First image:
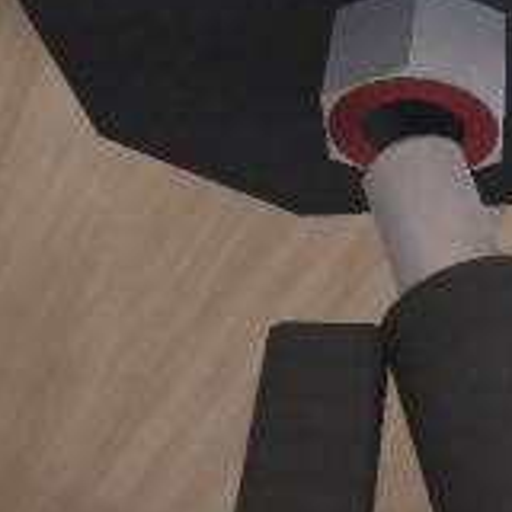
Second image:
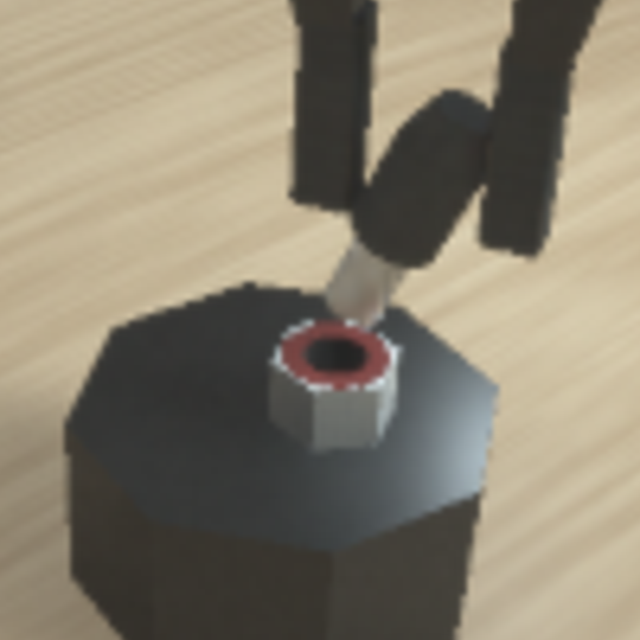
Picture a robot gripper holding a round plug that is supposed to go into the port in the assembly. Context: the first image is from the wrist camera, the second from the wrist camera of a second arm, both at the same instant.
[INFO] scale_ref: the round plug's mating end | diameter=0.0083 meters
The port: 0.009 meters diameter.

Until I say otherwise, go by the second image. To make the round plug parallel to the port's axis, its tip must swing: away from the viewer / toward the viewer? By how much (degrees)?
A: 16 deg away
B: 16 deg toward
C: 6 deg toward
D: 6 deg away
C
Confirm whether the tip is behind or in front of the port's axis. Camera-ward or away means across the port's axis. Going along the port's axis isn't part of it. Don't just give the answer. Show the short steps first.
The second image: tip at (348, 308), port at (336, 355)
The first image: tip at (408, 157), port at (413, 130)
Let g be the gap along the axis, d the offset away from the second image's camera, and s the offset to the right in the second image
s ≈ 1.2 mm
In the second image it looks 6.3 mm out along the axis: 0.81 g + 0.58 d = 6.3
In the first image it looks 2.2 mm out along the axis: 0.81 g - 0.54 d - 0.21 s = 2.2
Solving: g = 5.3 mm, d = 3.4 mm
Answer: behind
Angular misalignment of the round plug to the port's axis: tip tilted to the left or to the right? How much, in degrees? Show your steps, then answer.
Tip at (348, 308)
30 mm back along its center line: (448, 142)
If it were straight, that would be at (364, 109)
The difference has a component of 85.9 px to the right
At about 8.13 px/mm, that's 85.9 / 8.13 = 10.6 mm
Its rear end leans asin(10.6 / 30) = 21° that way, so its tip points to the left
Answer: 21 deg left
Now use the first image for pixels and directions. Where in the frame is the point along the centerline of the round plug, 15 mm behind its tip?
(465, 317)
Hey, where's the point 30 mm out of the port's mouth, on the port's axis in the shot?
(374, 484)
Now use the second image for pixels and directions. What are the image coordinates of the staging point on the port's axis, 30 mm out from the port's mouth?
(351, 159)
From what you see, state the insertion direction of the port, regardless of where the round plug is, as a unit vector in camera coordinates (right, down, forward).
[-0.04, 0.75, 0.66]
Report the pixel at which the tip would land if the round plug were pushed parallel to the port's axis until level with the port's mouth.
(346, 341)
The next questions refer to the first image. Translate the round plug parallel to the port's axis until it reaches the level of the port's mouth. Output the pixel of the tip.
(414, 105)
